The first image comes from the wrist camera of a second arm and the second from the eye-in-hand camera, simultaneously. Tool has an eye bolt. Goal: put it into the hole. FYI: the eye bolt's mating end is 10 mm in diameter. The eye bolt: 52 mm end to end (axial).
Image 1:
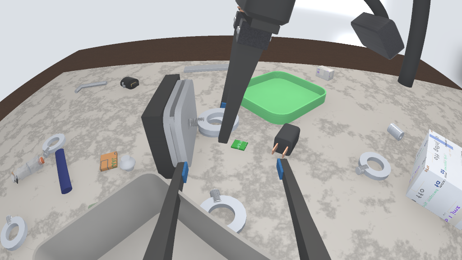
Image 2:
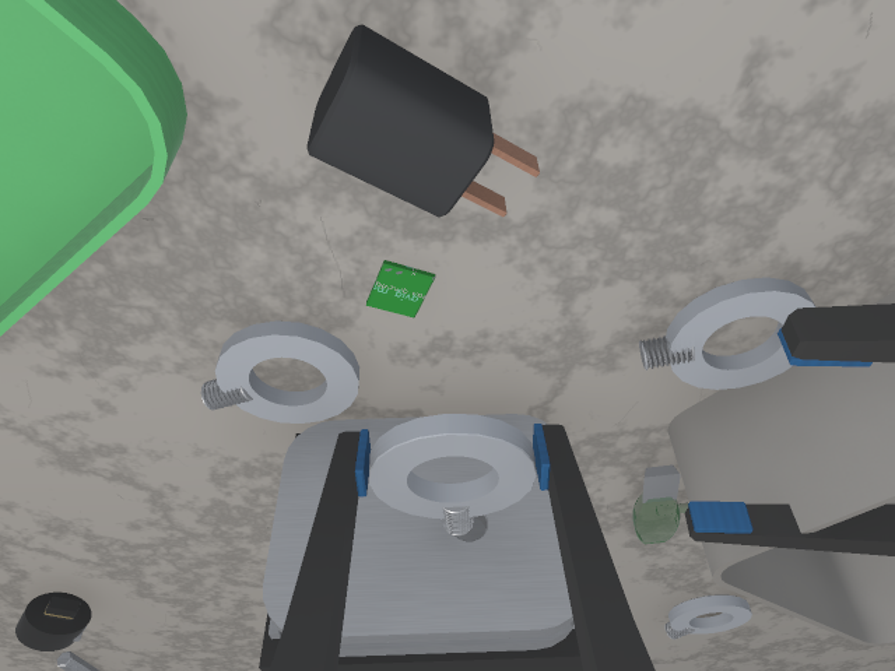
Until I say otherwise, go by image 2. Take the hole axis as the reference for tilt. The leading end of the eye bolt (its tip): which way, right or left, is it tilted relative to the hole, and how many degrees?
Right, 2°
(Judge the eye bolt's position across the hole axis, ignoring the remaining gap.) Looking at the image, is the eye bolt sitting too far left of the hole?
Yes
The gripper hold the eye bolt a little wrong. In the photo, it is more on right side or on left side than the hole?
Left side
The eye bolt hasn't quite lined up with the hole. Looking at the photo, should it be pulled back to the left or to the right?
It should be pulled back to the right.
